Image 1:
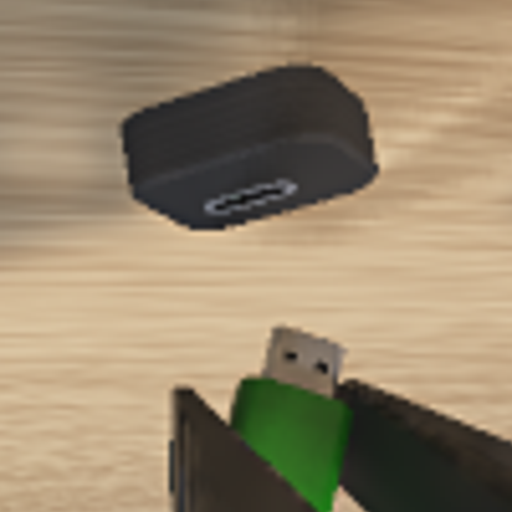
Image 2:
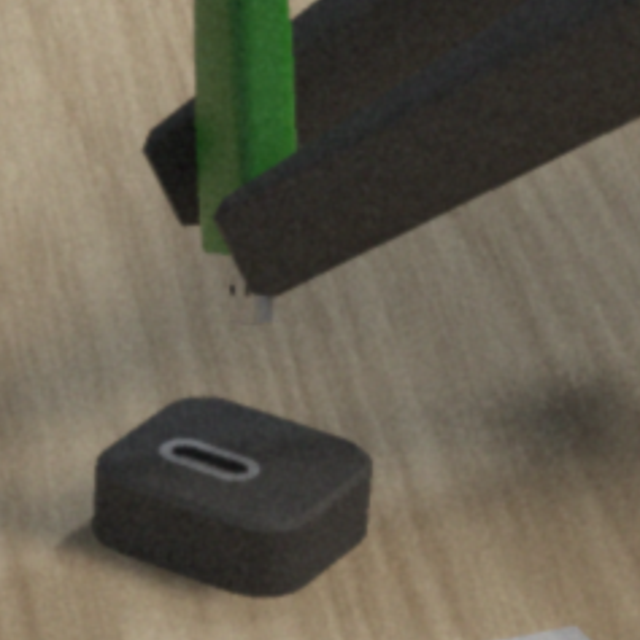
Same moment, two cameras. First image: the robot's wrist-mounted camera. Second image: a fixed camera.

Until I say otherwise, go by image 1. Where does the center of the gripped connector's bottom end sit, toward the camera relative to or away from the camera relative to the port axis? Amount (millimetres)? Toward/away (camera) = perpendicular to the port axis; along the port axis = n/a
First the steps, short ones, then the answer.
Image 1: leading end at [309, 337], port at [250, 197]
Image 2: leading end at [252, 322], port at [209, 460]
Let g be the gap along the axis, d the offset away from image 1's camera, and s the offset to the right in image 1
s ≈ 3.7 mm
In image 1 it looks 15.7 mm out along the axis: 0.95 g + 0.31 d = 15.7
In image 2 it looks 3.4 mm across the axis (right is positive): -0.75 d + 0.66 s = 3.4
Solving: g = 16.9 mm, d = -1.3 mm
Answer: toward, 1.3 mm

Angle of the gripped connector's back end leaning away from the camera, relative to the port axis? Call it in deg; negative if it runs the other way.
-11

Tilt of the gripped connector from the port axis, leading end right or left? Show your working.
Leading end at [309, 337]
10 mm back along its center line: [289, 423]
If it were straight, that would be at [324, 428]
The difference has a component of 33.9 px left
At about 9.42 px/mm, that's 33.9 / 9.42 = 3.6 mm
Its back end leans asin(3.6 / 10) = 21° that way, so its leading end points right
Answer: right

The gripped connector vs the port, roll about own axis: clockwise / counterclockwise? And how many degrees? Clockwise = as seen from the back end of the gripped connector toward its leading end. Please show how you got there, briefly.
Across its leading end, its midline runs from [273, 326] to [344, 348]
Matched to the port, that would run from [274, 335] to [344, 339]
So it's rolled about 36° clockwise
Answer: clockwise, 36°
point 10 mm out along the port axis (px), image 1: [265, 284]
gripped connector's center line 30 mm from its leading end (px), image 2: [241, 19]
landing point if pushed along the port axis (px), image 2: [242, 471]
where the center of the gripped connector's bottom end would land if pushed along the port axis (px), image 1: [282, 188]
